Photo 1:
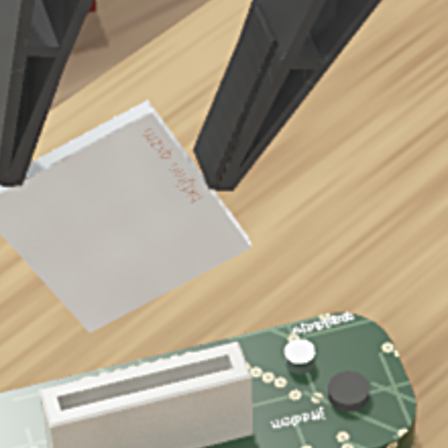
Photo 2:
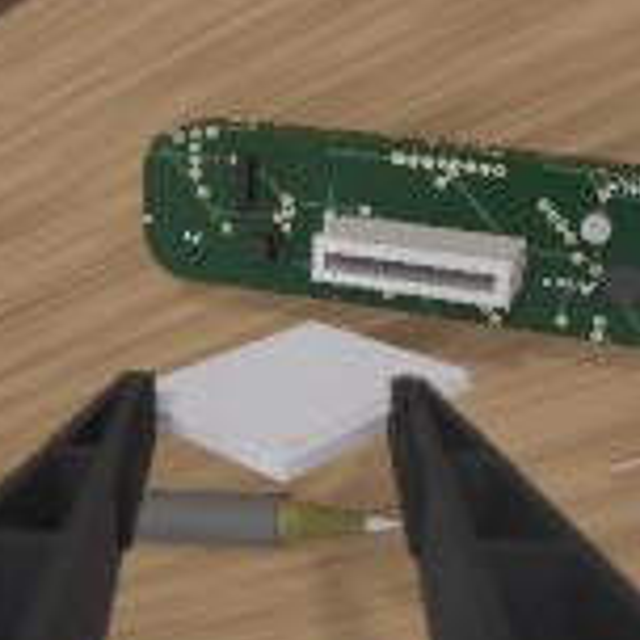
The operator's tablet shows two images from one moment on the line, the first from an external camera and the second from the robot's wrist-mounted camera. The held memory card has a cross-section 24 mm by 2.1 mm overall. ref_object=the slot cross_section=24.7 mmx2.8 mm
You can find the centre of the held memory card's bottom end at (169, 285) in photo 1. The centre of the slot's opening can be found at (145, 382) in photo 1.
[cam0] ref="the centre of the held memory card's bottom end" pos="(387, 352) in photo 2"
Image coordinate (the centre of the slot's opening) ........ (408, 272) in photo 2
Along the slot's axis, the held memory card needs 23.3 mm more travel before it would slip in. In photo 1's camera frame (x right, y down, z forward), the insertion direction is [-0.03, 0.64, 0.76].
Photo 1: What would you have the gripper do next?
Tilt the held memory card's tail end 21 deg to the right and 6 deg further from the camera, pivoting on its leading end. Move the held memory card 4 mm to the left and 2 mm further from the camera. Then guide it straight in.

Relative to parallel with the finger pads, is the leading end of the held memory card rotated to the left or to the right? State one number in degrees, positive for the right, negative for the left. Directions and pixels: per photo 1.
43

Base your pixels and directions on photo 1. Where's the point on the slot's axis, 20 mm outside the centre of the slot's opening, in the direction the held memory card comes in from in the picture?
(137, 290)

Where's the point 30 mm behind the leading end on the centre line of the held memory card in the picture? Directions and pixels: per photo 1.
(68, 161)

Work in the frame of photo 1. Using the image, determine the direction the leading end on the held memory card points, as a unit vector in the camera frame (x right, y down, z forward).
[0.33, 0.50, 0.80]

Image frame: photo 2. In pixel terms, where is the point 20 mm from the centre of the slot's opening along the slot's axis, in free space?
(368, 316)

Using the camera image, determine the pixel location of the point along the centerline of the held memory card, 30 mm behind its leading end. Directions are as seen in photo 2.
(209, 429)

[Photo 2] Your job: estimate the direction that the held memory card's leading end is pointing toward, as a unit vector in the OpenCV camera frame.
[0.71, -0.27, 0.66]

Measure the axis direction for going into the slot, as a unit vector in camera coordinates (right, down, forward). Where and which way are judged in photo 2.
[0.39, -0.34, 0.86]

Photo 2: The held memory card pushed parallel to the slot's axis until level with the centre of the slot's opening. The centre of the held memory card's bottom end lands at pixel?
(432, 296)

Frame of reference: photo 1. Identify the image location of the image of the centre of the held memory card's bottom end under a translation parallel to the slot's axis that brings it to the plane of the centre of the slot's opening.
(176, 392)
